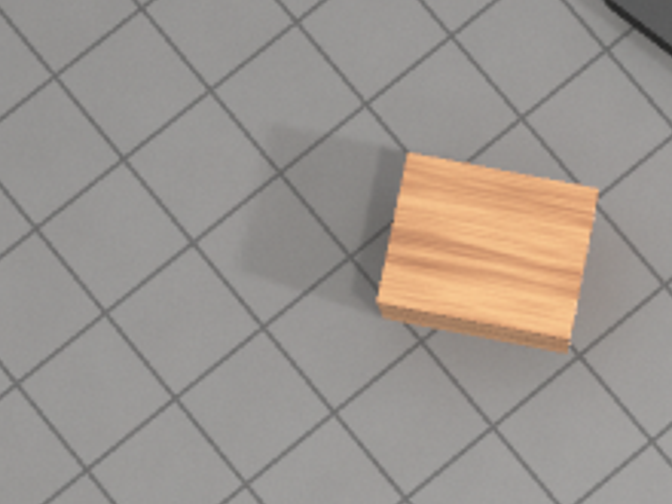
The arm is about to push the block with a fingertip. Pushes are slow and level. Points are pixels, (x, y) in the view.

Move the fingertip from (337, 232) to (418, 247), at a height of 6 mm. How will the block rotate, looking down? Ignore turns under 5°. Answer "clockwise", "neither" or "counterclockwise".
neither
